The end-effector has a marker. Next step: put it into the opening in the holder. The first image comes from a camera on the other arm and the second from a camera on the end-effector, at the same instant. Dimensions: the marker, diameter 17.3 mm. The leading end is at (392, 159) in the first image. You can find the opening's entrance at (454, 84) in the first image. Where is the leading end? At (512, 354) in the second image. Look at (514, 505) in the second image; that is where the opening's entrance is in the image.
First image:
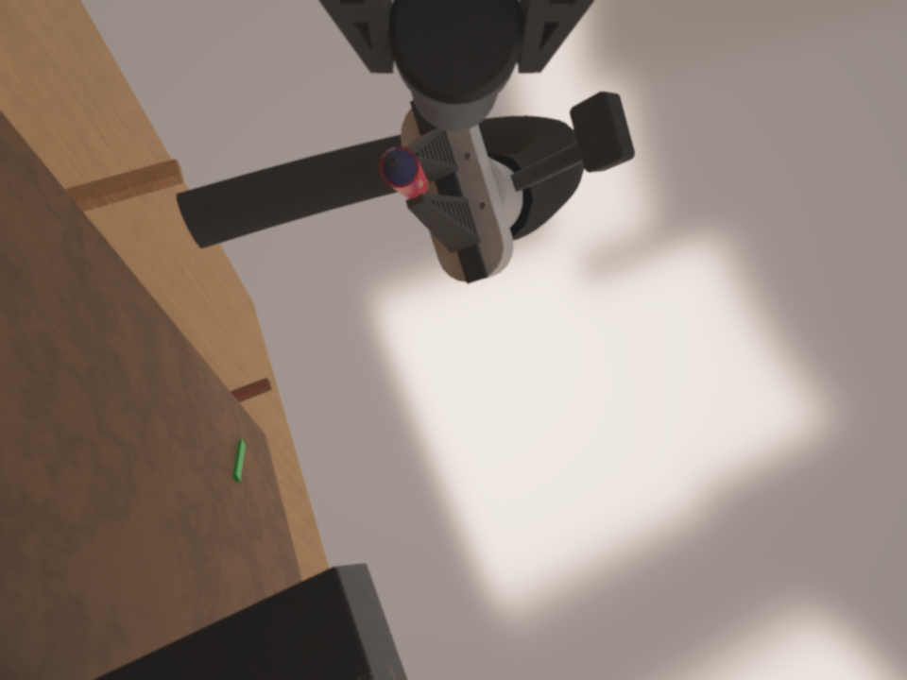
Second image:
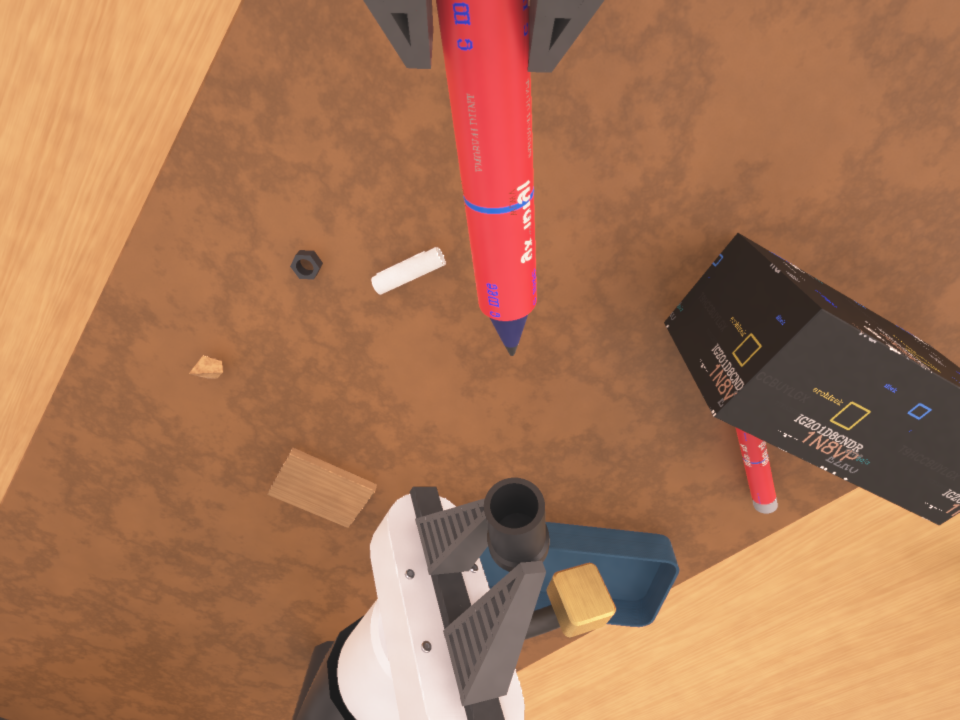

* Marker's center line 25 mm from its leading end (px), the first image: (399, 167)
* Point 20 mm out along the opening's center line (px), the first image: (454, 103)
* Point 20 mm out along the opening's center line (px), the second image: (511, 479)
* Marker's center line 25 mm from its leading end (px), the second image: (507, 297)
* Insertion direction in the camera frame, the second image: [0.11, 0.65, 0.75]
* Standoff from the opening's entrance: 57.9 mm
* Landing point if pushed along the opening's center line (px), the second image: (519, 446)
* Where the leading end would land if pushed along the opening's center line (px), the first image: (368, 129)

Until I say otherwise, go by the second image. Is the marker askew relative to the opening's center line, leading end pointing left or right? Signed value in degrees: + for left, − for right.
0

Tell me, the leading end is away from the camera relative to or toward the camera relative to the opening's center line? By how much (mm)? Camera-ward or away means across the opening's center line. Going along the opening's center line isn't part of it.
Away, 25.4 mm

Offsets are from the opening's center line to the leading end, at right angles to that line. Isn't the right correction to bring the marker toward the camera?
Yes
